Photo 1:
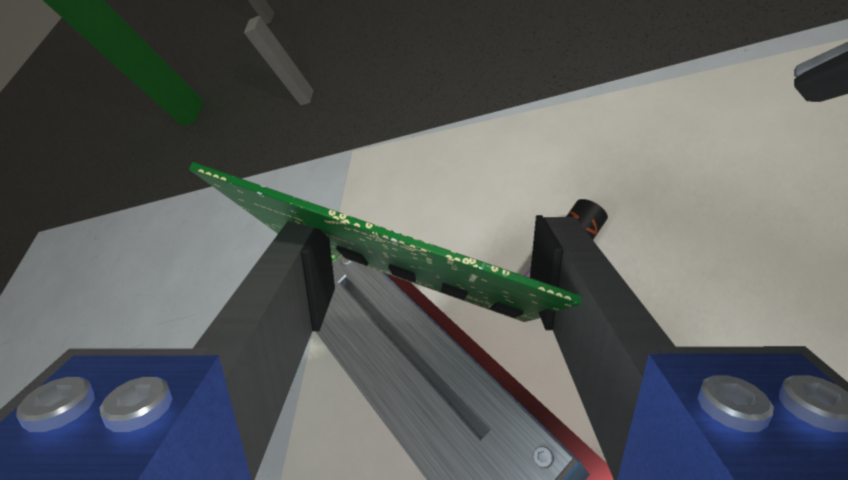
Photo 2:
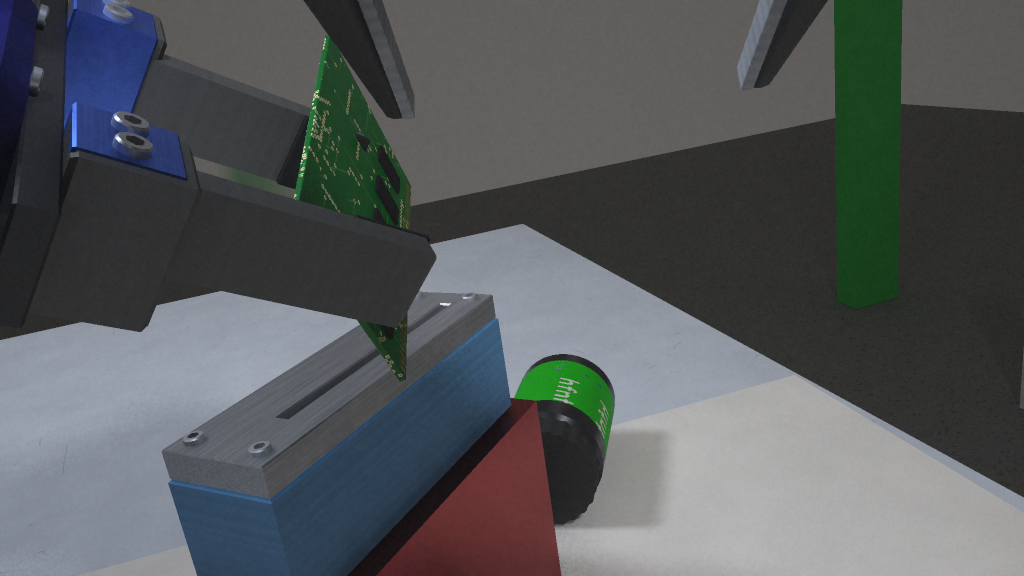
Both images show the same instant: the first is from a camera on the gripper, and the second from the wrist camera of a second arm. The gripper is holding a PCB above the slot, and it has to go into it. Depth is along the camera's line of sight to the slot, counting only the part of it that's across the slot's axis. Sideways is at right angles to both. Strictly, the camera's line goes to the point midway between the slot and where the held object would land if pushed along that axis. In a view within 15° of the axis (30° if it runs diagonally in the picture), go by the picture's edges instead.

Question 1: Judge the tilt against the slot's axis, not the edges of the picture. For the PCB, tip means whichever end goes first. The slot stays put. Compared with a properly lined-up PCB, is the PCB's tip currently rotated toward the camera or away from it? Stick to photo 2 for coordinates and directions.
The tip is rotated 23° away from the camera.

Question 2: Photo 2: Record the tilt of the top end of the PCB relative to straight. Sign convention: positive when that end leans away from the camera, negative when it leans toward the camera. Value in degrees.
-23°

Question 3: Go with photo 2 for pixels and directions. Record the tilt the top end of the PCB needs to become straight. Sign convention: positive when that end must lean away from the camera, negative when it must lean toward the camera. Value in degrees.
23°

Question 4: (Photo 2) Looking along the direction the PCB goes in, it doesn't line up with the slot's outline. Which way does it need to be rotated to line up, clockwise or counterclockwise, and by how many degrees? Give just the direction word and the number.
clockwise 25

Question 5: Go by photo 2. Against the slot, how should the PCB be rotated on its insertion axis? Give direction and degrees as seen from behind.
Clockwise 25°

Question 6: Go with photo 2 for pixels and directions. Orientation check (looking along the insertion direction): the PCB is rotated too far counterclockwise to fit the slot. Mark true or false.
True

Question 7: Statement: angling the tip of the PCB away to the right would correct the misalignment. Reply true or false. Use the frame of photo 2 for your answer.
false

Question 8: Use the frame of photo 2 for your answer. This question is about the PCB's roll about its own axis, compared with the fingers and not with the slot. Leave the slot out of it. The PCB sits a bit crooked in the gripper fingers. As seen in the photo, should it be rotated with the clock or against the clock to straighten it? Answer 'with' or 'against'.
against

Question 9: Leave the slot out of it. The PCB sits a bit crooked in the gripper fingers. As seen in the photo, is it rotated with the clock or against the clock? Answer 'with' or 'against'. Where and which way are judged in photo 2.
with

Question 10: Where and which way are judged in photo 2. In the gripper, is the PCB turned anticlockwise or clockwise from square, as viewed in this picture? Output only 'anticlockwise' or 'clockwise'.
clockwise

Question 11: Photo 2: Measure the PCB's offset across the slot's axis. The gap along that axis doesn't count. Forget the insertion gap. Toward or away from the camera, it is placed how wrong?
Too much toward the camera

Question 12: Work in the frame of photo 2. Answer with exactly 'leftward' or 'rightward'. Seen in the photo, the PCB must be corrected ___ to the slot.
leftward

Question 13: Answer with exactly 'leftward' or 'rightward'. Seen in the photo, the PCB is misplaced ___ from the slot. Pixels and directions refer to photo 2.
rightward
